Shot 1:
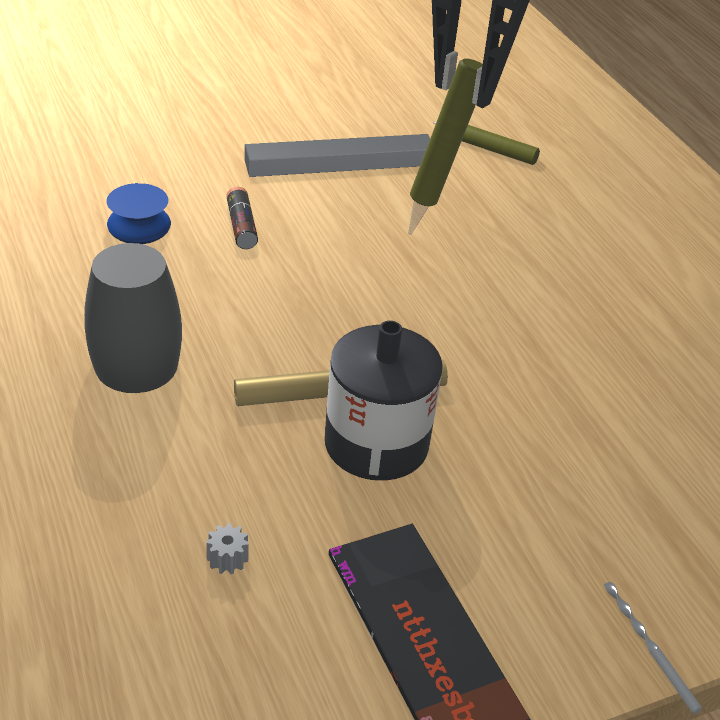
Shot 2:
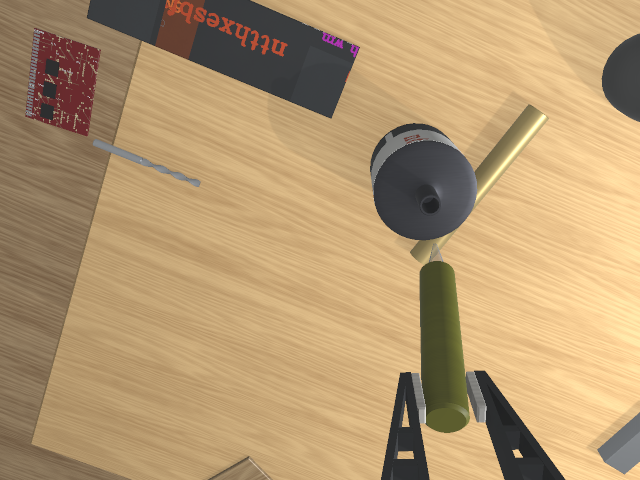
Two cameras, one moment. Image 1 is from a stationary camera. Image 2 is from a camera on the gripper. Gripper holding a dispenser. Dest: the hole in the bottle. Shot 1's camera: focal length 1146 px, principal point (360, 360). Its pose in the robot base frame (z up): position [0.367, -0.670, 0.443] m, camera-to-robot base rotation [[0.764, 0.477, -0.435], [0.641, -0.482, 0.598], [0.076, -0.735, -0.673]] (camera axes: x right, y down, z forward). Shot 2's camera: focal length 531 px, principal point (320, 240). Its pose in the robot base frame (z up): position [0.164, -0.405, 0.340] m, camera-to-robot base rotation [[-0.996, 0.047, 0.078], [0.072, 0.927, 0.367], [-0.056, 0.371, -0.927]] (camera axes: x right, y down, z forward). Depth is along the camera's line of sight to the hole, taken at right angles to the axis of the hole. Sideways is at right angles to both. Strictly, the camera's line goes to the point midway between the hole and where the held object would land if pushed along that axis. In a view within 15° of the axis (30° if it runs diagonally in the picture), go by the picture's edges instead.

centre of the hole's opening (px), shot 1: (391, 327)
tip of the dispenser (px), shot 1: (409, 234)
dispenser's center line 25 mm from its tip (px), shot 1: (428, 185)
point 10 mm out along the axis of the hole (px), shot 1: (392, 311)
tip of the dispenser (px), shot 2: (435, 244)
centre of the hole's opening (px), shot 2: (430, 205)
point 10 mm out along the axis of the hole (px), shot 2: (433, 211)
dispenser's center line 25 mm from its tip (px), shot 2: (437, 285)
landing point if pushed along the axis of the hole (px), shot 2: (417, 198)
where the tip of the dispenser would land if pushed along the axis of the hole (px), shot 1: (396, 338)

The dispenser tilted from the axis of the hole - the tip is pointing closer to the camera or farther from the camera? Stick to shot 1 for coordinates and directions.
closer

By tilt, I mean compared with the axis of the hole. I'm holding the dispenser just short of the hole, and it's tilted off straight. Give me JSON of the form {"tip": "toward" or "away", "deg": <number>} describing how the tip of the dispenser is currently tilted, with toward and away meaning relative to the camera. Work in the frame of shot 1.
{"tip": "toward", "deg": 8}

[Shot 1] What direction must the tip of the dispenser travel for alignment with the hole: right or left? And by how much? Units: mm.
3.1 mm left

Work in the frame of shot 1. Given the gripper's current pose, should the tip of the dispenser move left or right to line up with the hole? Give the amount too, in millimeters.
3.1 mm left

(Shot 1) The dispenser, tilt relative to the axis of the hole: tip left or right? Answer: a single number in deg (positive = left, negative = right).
12

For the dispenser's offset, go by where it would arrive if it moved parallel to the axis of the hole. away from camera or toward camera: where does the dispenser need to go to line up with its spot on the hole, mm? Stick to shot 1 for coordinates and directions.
away from camera, 7.3 mm

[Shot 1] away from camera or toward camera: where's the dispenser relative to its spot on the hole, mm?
toward camera, 7.3 mm

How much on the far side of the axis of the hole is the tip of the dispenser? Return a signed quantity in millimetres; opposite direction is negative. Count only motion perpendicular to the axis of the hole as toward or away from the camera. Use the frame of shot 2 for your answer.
-6.4

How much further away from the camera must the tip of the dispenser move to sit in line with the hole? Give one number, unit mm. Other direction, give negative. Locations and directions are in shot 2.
6.4
